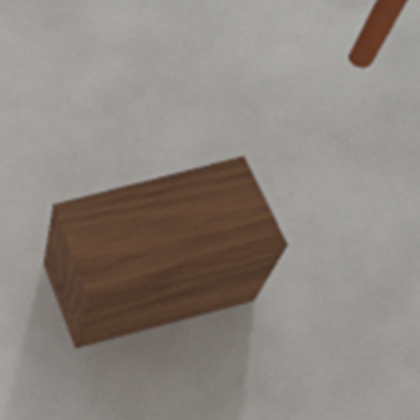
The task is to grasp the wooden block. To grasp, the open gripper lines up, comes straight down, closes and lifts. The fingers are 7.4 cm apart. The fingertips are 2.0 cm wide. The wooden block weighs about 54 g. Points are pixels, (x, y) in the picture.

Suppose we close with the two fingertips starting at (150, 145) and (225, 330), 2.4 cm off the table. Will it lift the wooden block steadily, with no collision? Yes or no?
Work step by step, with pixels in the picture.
Way in: clear.
The fingers overlap it by 1.5 cm from their tips.
Width at the pads: 3.5 cm
Once gripped, the pads press on it head-on.
Weight: about 54 g
Center of mass: (157, 254), 1.0 cm horizontally from the middle of where it's gripped
The pads can hold that.
Answer: Yes
